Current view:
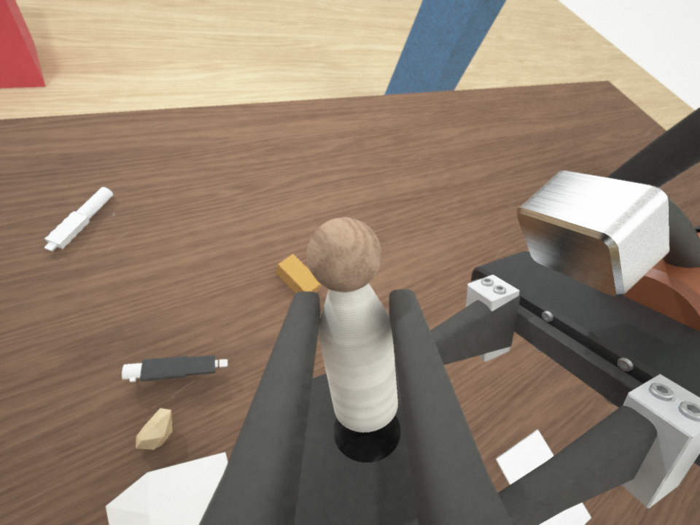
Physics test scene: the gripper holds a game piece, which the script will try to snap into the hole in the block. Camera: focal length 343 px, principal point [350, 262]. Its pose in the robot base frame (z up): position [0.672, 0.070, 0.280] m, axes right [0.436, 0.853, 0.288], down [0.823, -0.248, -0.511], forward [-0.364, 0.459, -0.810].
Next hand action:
Tilt the game piece's rear end 3° right, pivoting on its leading end. Shift the game piece 4.7 mm closer to the camera. Then push it straight in.
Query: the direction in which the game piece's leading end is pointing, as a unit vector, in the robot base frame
[0.60, 0.10, -0.79]
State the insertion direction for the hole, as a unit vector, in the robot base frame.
[0.58, 0.05, -0.81]
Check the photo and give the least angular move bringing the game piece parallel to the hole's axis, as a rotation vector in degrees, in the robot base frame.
[-2, 2, -1]
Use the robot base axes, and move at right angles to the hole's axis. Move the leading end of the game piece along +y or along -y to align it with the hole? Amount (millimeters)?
-y, 2.6 mm
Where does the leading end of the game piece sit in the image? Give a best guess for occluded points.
[365, 404]
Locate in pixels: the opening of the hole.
[366, 429]
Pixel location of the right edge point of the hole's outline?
[400, 427]
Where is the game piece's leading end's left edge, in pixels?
[335, 406]
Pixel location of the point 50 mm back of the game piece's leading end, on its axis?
[346, 271]
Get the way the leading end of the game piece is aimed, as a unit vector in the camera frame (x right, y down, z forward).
[0.12, 0.88, 0.47]
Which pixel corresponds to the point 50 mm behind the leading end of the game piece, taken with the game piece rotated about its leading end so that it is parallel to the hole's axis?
[357, 270]
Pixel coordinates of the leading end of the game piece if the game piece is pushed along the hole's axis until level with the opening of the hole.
[366, 416]
